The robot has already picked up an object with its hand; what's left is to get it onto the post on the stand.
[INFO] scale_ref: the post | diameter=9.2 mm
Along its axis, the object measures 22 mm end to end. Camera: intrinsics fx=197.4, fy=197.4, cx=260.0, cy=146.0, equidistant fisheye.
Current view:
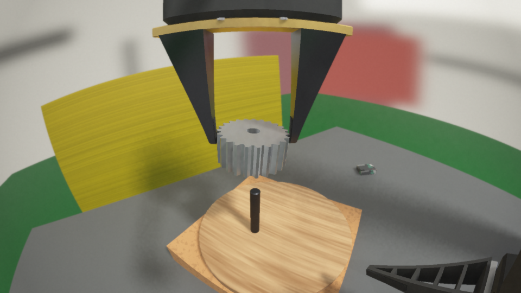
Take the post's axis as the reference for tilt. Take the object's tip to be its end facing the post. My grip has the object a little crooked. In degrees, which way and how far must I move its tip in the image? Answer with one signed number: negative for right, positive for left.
-3°
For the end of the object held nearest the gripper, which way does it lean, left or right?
right
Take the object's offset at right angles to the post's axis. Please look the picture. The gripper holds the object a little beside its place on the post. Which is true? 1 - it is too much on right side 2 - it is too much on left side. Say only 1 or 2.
2
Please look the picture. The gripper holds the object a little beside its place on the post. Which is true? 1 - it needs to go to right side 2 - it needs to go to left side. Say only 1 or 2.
1
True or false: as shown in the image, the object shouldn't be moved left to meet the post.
True
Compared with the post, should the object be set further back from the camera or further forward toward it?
Further back
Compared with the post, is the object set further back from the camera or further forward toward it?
Further forward
